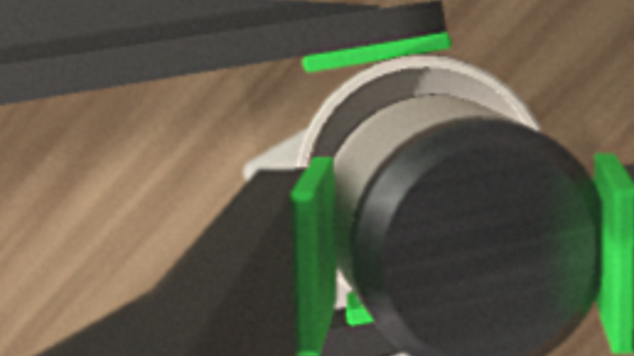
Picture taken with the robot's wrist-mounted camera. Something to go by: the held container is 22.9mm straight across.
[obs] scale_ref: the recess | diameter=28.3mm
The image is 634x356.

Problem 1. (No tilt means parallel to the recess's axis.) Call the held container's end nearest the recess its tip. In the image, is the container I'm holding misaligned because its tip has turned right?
No
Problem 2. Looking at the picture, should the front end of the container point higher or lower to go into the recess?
lower
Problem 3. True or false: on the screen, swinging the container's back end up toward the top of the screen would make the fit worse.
False
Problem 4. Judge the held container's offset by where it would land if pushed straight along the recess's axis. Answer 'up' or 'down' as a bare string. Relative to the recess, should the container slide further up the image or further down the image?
down
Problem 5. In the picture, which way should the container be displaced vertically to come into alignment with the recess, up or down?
Down
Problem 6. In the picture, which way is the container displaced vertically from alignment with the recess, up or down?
Up
